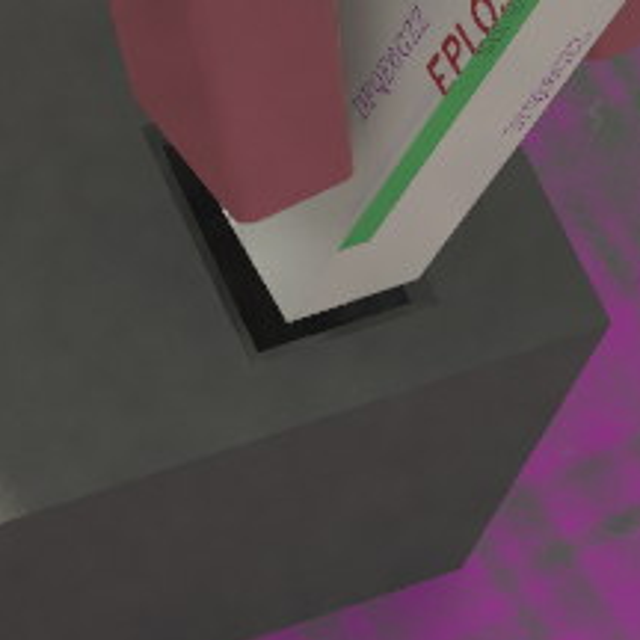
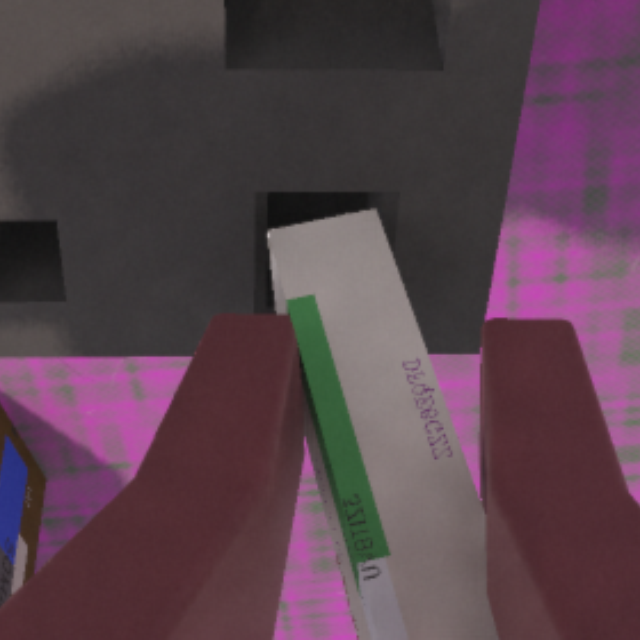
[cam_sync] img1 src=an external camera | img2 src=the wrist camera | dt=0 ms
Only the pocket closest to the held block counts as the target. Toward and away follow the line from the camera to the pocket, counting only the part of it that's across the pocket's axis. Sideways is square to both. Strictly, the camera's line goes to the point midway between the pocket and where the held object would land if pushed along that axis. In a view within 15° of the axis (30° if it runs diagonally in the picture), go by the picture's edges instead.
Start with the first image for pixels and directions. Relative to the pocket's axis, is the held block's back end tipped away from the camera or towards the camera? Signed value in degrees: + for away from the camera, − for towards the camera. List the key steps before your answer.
If it were straight, the held block would be seen about 31° from end-on
It's seen about 39° from end-on
Its back end leans 39 - 31 = 8° away from the camera, so its tip points towards the camera
=> 8
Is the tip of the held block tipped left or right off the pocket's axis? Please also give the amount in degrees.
8 deg left
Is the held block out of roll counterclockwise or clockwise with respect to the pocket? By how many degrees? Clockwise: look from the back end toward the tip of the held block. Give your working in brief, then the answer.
Across its tip, its midline runs from [240, 120] to [344, 297]
Matched to the pocket, that would run from [248, 117] to [336, 299]
So it's rolled about 5° counterclockwise
=> 5 deg counterclockwise
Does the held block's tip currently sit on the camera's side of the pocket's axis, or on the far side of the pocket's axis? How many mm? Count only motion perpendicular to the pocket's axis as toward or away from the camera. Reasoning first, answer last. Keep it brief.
The first image: tip at [292, 207], pocket at [288, 214]
The second image: tip at [324, 270], pocket at [323, 261]
Let g be the gap along the axis, d the offset away from the first image's camera, and s the offset to the right in the first image
s ≈ 0.1 mm
In the first image it looks 0.5 mm out along the axis: 0.52 g + 0.86 d = 0.5
In the second image it looks 0.9 mm out along the axis: 0.74 g - 0.47 d + 0.48 s = 0.9
Solving: g = 1.1 mm, d = -0.1 mm
=> 0.1 mm to the camera's side
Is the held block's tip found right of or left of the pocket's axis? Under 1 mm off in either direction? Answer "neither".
neither
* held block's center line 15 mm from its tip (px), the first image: [372, 84]
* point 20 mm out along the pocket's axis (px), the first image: [346, 63]
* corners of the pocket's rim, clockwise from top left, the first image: [163, 136], [314, 89], [415, 294], [261, 344]
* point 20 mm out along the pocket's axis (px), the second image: [331, 420]
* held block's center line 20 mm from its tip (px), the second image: [372, 427]
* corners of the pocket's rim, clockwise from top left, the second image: [268, 201], [386, 201], [375, 316], [266, 317]
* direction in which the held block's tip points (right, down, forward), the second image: [-0.24, -0.64, 0.73]
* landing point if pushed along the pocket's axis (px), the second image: [323, 262]
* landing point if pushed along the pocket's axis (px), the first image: [289, 216]
